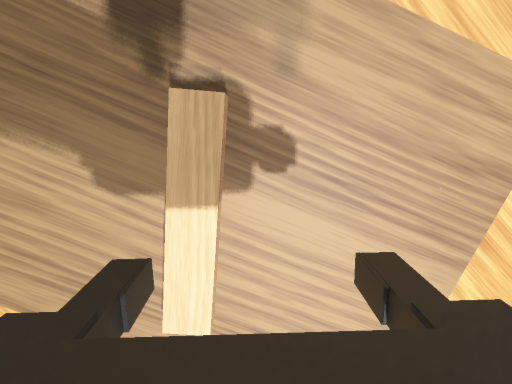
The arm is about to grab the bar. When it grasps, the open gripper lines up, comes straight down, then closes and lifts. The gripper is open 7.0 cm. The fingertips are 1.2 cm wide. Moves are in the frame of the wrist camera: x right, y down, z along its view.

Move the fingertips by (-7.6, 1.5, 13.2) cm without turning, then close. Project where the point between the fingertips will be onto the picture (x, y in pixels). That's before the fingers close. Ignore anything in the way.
(155, 246)

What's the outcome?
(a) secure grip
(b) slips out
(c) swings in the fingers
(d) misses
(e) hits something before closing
e

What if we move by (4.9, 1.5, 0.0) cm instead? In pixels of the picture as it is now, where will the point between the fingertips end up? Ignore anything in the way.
(394, 312)
